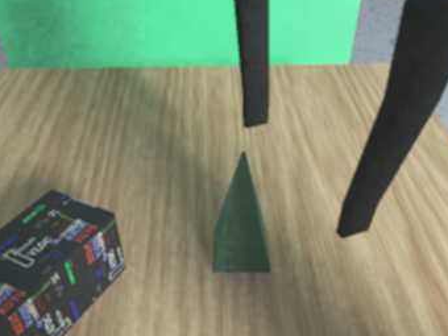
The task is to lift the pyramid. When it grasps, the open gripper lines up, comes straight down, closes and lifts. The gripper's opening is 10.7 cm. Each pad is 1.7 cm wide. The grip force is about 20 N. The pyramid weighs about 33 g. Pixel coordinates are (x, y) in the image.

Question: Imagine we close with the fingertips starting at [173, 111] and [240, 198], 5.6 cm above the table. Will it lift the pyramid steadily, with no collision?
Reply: No
